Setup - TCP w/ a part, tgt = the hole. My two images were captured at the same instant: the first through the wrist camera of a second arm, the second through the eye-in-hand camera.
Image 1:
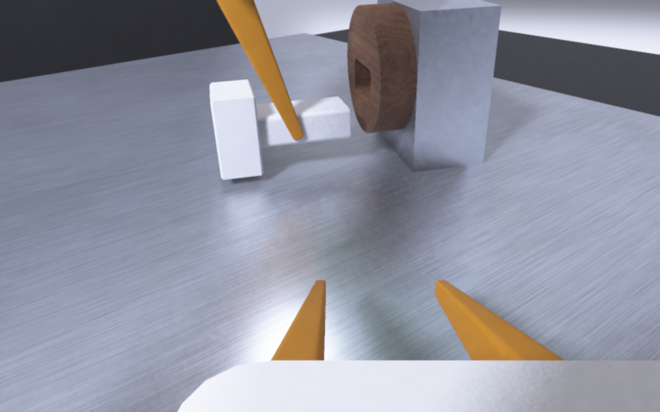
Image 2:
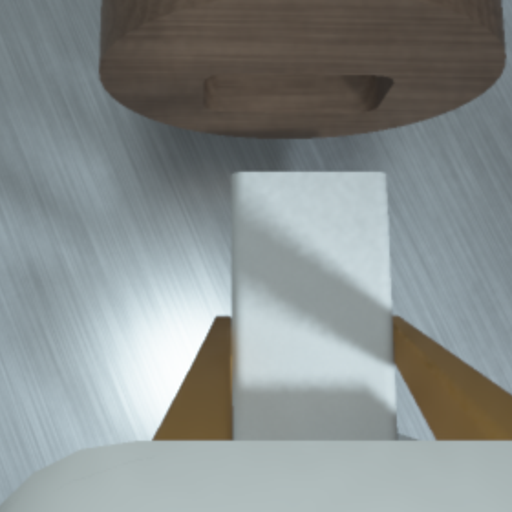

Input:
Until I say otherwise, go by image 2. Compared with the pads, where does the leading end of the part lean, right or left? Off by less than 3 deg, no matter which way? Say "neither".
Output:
neither
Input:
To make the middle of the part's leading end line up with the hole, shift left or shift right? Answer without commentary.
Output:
left
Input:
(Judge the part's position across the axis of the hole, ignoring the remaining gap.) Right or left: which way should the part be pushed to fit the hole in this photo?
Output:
It should be pushed to the left.
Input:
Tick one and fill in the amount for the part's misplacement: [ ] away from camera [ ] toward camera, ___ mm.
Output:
Away from camera, 17.4 mm
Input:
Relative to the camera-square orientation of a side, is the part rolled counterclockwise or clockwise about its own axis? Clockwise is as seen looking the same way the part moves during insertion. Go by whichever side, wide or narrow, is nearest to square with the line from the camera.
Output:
clockwise
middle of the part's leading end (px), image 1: [343, 116]
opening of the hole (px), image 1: [362, 82]
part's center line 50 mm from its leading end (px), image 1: [251, 126]
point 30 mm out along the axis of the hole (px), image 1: [307, 87]
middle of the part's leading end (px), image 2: [305, 182]
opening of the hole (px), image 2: [295, 94]
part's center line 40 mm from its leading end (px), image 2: [310, 396]
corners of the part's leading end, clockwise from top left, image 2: [231, 171], [388, 171], [373, 191], [230, 191]
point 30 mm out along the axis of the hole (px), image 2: [298, 265]
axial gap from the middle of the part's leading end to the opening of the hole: 11.7 mm
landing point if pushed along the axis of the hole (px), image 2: [304, 124]
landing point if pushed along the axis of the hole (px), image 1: [364, 114]
